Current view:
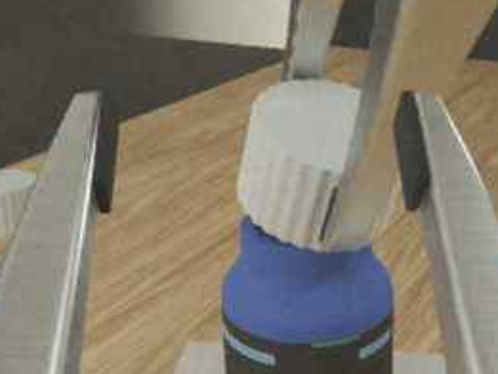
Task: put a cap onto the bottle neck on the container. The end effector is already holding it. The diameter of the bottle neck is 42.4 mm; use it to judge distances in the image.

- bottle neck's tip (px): [305, 221]
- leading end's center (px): [313, 197]
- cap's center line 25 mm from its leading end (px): [331, 131]
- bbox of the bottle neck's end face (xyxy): [242, 197, 369, 249]
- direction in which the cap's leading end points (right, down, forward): [-0.19, 0.82, 0.55]
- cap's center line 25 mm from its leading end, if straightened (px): [312, 119]
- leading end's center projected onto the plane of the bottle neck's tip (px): [314, 232]
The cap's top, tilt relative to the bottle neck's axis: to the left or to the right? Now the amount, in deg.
right, 12.7°
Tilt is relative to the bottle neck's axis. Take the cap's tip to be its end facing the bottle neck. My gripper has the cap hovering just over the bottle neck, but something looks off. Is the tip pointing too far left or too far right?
Too far left.
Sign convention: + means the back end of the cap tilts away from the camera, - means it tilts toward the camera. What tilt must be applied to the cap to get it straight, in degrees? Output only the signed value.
+16.4
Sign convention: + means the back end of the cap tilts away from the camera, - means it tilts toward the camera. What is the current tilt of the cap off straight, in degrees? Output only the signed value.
-16.4
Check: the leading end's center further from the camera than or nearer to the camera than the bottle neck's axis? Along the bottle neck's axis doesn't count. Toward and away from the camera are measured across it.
nearer
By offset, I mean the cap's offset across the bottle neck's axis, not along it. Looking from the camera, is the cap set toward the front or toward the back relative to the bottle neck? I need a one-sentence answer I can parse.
It is set toward the front.
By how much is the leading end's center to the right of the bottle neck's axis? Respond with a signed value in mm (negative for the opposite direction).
3
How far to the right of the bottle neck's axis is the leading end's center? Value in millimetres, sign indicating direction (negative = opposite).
3
